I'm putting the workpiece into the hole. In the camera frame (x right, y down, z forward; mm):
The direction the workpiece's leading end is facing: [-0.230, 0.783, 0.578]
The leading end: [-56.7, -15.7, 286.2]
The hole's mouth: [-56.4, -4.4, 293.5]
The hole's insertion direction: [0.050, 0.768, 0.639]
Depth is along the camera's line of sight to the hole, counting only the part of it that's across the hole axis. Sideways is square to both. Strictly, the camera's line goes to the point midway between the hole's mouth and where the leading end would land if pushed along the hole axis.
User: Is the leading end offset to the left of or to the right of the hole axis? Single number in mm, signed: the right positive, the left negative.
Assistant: 1

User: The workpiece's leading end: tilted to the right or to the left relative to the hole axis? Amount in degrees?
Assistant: 16 degrees left

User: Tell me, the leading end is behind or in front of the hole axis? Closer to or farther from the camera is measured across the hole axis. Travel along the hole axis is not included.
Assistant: behind
